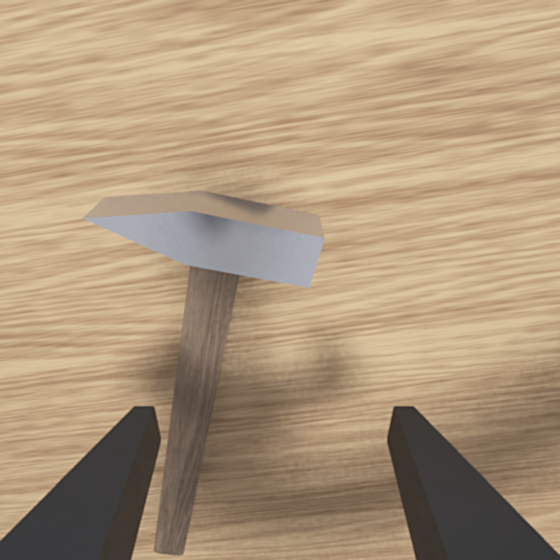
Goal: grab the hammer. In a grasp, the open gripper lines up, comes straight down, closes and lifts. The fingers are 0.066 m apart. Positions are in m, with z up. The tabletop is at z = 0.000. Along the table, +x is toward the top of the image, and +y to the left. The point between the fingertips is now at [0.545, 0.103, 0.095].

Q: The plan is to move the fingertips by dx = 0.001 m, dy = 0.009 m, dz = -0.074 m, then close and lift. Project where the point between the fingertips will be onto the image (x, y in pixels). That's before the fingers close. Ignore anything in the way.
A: [253, 284]

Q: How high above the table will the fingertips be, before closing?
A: 0.021 m

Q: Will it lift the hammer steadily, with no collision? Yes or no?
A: No

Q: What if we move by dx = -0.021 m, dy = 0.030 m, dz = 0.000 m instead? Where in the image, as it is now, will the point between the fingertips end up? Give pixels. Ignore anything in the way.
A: [179, 468]

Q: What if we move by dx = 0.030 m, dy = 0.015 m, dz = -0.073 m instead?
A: [237, 223]

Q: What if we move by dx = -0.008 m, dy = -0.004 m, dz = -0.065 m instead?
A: [284, 311]

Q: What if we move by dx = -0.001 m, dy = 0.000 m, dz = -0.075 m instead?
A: [274, 285]

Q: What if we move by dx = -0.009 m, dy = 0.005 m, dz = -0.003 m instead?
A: [258, 433]

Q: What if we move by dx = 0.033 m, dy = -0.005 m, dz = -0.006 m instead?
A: [294, 317]

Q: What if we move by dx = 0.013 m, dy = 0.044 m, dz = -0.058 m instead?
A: [161, 278]

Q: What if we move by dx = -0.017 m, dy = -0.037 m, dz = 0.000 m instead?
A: [396, 459]
